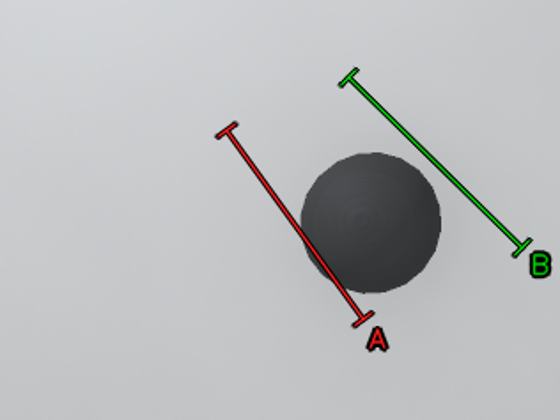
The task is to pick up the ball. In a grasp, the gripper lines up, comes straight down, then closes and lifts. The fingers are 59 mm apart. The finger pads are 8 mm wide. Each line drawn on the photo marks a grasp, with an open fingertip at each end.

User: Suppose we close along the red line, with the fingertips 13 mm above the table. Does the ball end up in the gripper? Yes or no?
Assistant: No
